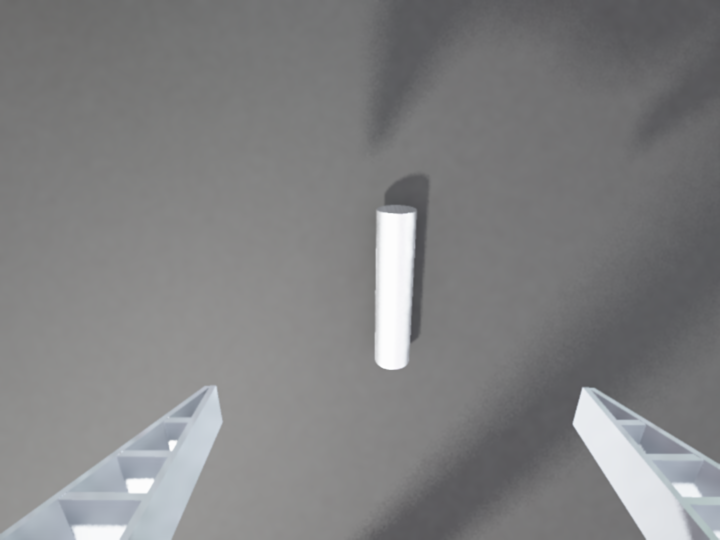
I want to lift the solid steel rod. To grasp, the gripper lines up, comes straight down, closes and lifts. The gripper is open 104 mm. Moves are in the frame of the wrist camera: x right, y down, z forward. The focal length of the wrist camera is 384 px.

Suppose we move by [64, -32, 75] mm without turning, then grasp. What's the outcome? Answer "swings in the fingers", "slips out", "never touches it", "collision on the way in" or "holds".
collision on the way in

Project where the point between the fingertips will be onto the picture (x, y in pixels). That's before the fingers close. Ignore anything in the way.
[514, 284]

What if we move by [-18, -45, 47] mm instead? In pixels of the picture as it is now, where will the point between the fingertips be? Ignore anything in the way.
[342, 255]
